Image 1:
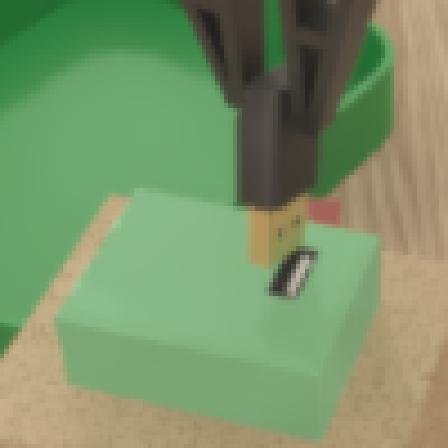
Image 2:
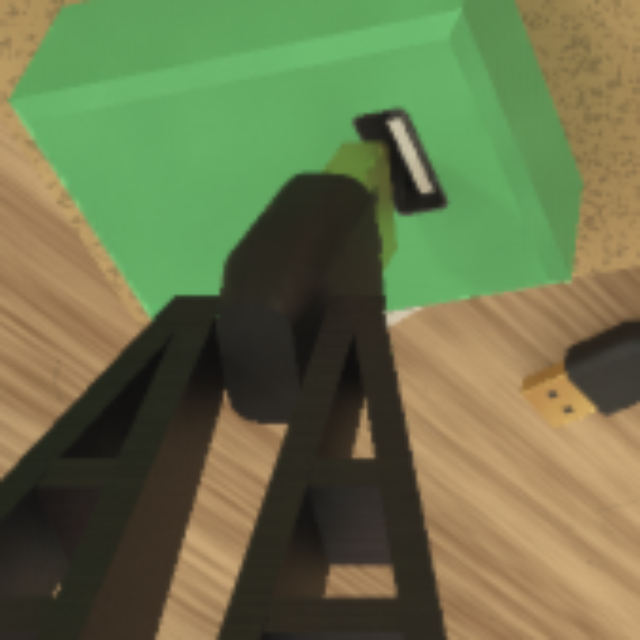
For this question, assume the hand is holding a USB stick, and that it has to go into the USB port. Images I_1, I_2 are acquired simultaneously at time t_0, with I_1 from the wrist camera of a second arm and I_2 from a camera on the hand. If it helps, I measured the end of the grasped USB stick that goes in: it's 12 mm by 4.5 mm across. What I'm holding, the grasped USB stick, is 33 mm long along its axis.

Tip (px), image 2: (371, 195)
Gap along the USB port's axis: 4.2 mm
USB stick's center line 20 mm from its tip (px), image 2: (308, 290)
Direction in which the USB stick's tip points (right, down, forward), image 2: [0.08, -0.46, 0.89]
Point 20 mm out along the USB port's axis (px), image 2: (367, 296)
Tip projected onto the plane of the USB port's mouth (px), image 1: (278, 269)
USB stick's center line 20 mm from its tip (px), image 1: (278, 149)
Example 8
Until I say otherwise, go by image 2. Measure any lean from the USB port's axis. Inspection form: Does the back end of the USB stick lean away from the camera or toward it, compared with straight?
The back end leans 12° toward the camera.
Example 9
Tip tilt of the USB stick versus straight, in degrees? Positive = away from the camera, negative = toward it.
+12°
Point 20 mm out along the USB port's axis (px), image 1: (287, 186)
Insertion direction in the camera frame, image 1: [-0.04, 0.70, 0.71]
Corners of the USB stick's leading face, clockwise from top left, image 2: (343, 140), (387, 142), (398, 249), (355, 247)
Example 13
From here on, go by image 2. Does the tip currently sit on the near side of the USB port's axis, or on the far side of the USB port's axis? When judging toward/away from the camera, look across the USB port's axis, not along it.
Far side
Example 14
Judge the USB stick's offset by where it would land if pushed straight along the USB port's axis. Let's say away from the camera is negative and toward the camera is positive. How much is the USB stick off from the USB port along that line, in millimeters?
-1.6 mm
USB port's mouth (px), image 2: (401, 163)
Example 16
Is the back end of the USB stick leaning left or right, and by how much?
Left, 9°
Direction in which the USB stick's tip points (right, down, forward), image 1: [-0.08, 0.85, 0.51]
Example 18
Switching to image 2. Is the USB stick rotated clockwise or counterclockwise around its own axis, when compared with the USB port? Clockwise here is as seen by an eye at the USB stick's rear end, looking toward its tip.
Clockwise
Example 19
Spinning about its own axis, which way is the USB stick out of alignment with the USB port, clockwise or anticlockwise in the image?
It's out clockwise.
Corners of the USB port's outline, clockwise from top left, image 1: (291, 245), (318, 251), (295, 299), (266, 293)
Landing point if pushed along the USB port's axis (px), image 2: (378, 169)
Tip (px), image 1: (277, 252)
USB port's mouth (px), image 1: (293, 271)
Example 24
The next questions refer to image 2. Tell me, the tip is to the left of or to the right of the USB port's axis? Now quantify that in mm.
2.1 mm left
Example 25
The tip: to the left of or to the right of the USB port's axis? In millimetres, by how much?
2.1 mm left
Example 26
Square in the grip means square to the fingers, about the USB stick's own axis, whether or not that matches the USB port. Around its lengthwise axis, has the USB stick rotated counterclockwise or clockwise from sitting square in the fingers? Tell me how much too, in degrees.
1 deg clockwise
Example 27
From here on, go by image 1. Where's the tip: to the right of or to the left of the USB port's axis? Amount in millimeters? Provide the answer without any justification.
2.6 mm left
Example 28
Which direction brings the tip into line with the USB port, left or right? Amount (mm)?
2.6 mm right
